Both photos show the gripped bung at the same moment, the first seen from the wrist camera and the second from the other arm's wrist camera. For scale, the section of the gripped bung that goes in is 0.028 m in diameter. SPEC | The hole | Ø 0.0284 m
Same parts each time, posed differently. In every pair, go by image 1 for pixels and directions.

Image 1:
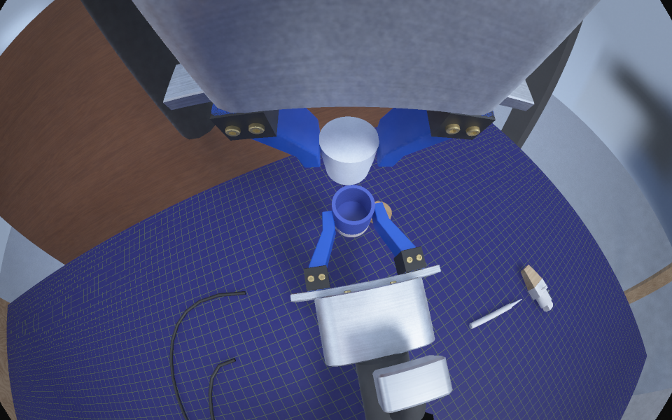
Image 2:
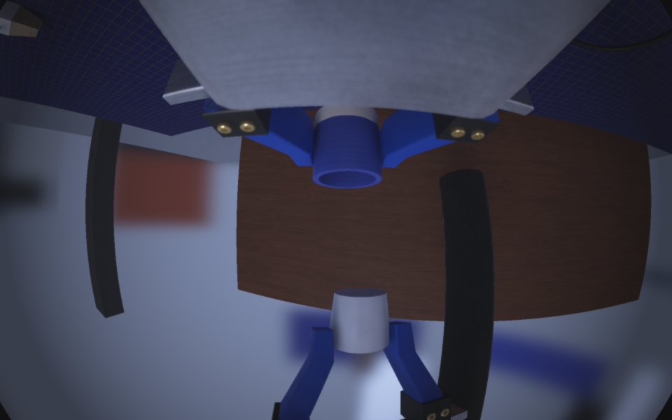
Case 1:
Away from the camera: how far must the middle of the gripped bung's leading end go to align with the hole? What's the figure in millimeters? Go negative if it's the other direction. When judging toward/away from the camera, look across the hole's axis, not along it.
0.9
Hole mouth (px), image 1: [353, 204]

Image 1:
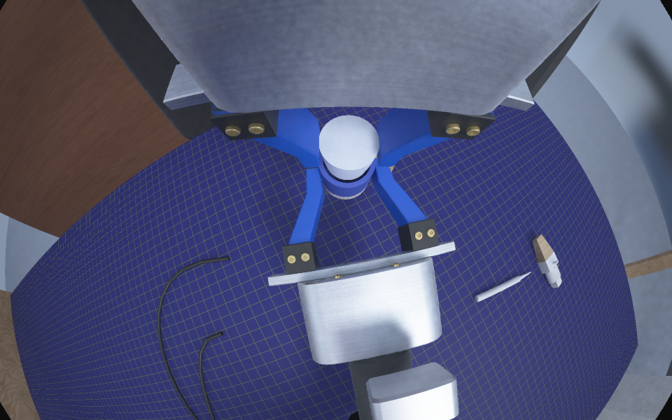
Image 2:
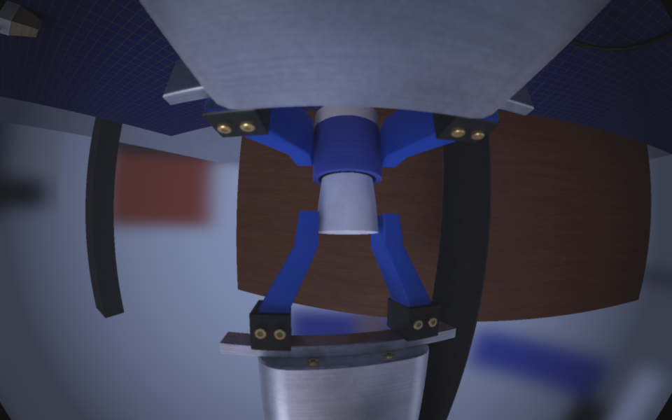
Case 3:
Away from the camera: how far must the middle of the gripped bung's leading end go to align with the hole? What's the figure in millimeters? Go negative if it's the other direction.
0.0
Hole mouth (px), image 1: [347, 159]

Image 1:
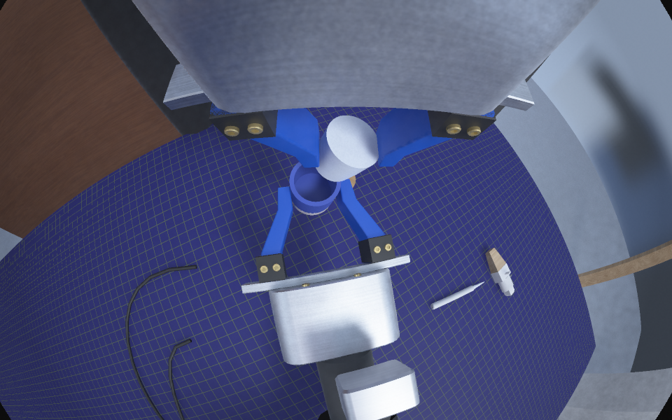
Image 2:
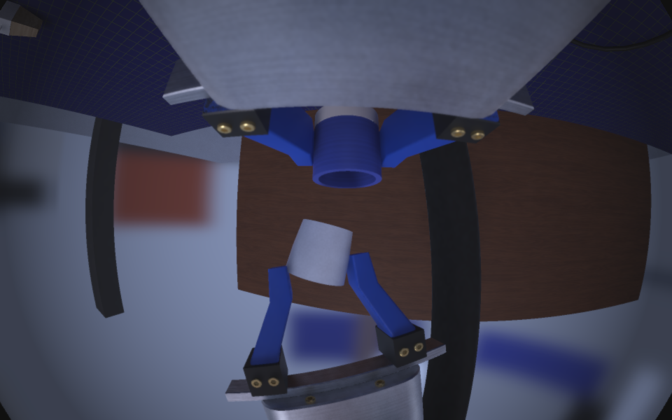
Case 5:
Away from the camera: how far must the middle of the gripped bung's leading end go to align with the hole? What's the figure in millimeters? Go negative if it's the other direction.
-7.4
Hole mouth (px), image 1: [315, 180]

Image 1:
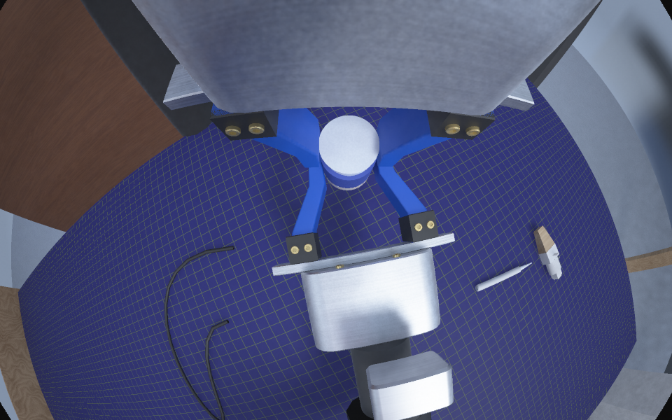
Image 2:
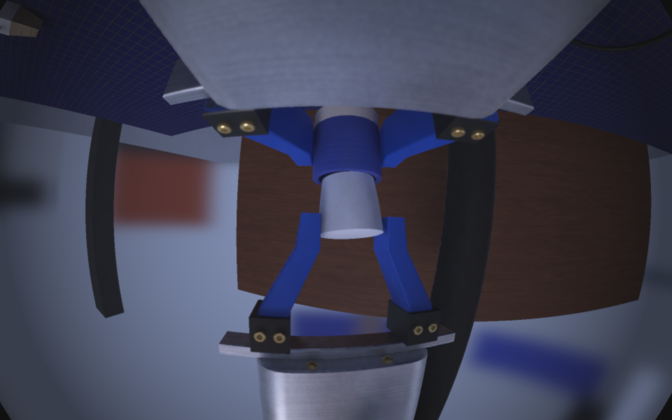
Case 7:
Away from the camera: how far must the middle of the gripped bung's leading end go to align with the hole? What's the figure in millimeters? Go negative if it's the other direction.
2.1
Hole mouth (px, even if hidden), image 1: [348, 152]

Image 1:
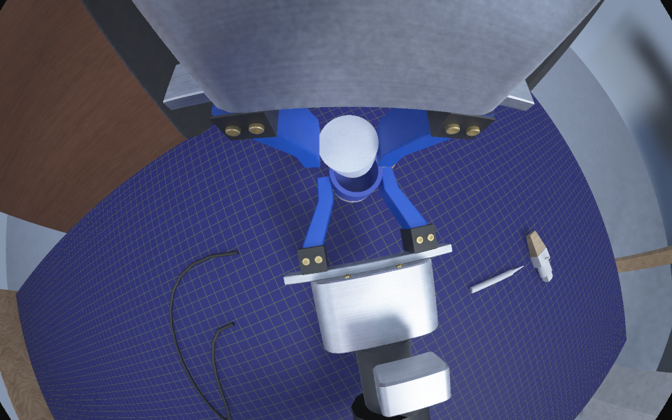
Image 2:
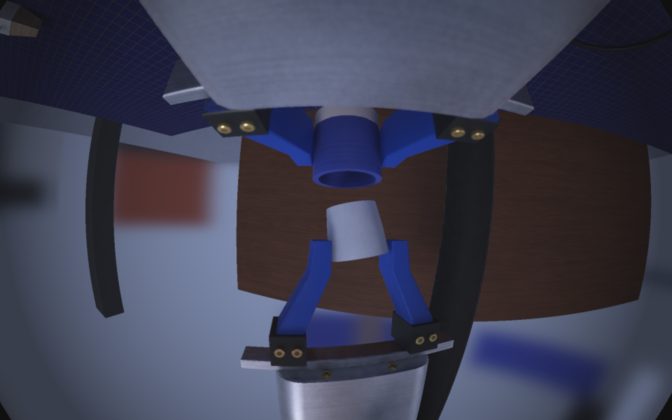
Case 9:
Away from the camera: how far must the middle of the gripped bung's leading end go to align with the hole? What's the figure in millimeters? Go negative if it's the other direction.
-3.8
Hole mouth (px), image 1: [356, 170]
